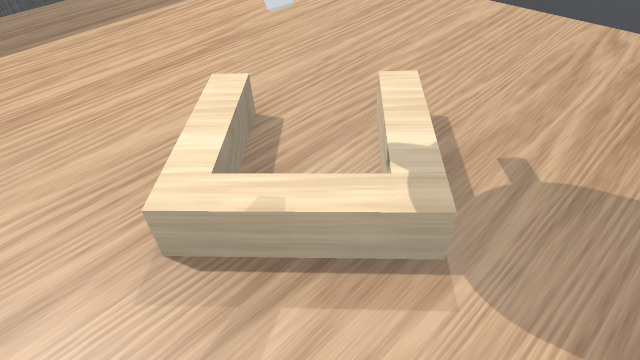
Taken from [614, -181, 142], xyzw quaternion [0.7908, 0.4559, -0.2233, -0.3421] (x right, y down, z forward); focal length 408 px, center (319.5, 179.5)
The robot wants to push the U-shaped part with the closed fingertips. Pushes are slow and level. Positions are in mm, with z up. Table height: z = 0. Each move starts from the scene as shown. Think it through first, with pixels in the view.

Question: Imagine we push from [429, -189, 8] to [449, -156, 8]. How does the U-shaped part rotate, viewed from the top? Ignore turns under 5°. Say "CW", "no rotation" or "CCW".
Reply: Center of mass: [306, 164]
Path: [145, 175] to [218, 175]
Looking along the push, its line passes 1 mm right of the center of mass.
That leaves almost no lever to turn it.
Answer: no rotation

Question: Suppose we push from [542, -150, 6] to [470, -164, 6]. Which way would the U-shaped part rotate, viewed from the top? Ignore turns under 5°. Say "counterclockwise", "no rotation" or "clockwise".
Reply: Center of mass: [306, 164]
Path: [316, 315] to [216, 209]
Looking along the push, its line passes 46 mm left of the center of mass.
Pushing on the left turns it clockwise.
Answer: clockwise

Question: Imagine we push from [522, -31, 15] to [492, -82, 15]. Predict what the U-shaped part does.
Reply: Center of mass: [306, 164]
Path: [511, 158] to [387, 160]
Looking along the push, its line passes 1 mm right of the center of mass.
That leaves almost no lever to turn it.
Answer: It slides along with almost no turn.

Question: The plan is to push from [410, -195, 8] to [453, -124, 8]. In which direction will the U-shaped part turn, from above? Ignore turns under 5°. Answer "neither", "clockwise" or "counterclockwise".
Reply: Center of mass: [306, 164]
Path: [126, 159] to [278, 158]
Looking along the push, its line passes 13 mm left of the center of mass.
Pushing on the left turns it clockwise.
Answer: clockwise
